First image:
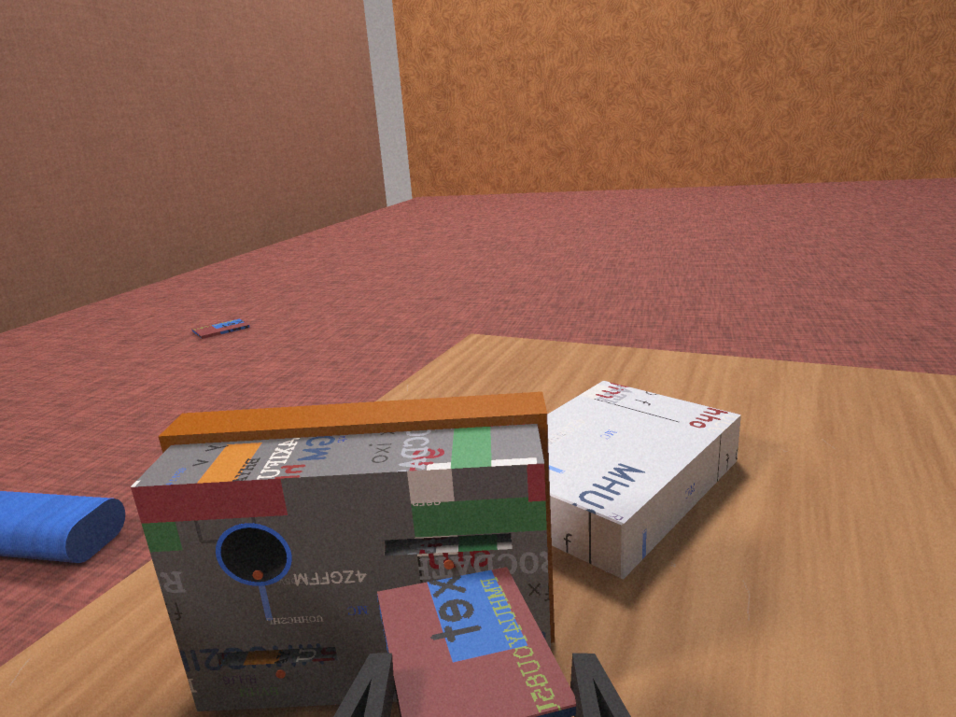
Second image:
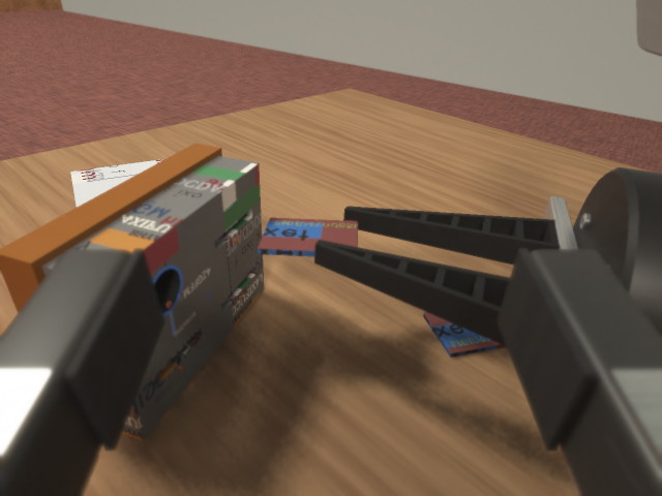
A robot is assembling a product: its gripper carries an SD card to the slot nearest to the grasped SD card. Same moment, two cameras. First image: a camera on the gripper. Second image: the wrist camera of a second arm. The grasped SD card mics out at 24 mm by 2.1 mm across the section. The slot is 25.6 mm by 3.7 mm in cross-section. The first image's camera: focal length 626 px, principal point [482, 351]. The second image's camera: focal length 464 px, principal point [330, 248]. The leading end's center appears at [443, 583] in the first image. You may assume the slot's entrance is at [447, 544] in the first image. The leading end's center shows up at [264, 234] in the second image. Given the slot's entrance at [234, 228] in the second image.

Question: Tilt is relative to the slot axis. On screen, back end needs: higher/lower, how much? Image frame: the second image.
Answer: Lower, 10.3°
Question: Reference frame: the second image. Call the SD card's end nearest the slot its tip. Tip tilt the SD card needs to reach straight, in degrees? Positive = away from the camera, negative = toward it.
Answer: +12.9°
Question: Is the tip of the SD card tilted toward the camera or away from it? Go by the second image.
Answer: toward
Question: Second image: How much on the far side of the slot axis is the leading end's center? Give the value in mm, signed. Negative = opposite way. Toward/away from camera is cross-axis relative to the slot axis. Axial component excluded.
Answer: -0.1
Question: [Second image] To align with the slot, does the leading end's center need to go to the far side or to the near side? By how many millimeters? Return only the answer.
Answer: far side, 0.1 mm
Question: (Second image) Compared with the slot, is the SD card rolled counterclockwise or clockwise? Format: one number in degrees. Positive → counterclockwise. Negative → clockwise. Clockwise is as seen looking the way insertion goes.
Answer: -3.7
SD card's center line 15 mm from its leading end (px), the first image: [464, 641]
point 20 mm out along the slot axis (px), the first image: [440, 619]
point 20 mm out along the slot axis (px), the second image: [287, 240]
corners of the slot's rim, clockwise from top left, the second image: [214, 241], [251, 208], [252, 217], [215, 251]
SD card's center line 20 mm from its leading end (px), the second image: [322, 237]
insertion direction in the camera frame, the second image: [-0.94, -0.21, 0.26]
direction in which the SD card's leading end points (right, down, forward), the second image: [-1.00, -0.04, 0.04]
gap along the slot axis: 11.3 mm
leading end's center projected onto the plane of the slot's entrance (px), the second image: [234, 228]
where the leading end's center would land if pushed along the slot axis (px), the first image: [447, 543]
